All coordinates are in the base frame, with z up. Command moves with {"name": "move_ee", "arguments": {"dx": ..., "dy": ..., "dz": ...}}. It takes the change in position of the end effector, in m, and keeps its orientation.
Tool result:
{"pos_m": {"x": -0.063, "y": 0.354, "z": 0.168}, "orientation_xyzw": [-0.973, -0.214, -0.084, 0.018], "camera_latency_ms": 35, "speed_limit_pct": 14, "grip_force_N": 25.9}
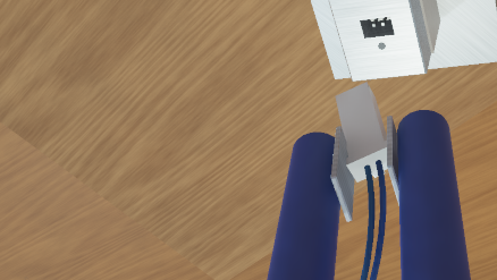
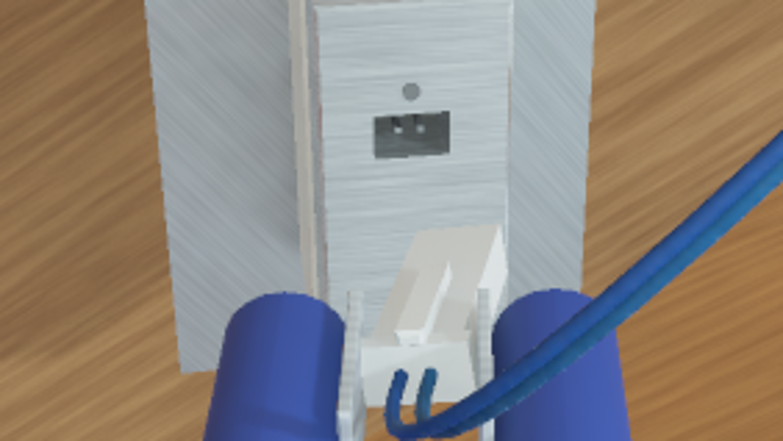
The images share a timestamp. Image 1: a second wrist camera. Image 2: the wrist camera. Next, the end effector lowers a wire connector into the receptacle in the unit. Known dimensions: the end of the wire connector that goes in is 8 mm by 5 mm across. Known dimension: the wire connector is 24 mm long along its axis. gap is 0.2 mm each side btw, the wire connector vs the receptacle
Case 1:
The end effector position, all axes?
{"x": -0.063, "y": 0.354, "z": 0.168}

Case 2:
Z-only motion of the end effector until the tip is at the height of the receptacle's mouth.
{"name": "move_ee", "arguments": {"dx": 0.000, "dy": 0.000, "dz": -0.028}}

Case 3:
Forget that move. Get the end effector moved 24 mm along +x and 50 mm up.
{"name": "move_ee", "arguments": {"dx": 0.024, "dy": 0.000, "dz": 0.050}}

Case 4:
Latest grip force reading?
25.9 N
